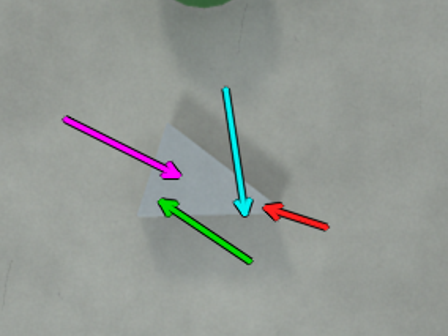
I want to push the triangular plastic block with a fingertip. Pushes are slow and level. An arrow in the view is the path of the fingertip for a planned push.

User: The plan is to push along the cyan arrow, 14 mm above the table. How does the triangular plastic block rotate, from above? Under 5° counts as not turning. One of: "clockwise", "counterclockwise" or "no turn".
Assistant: clockwise
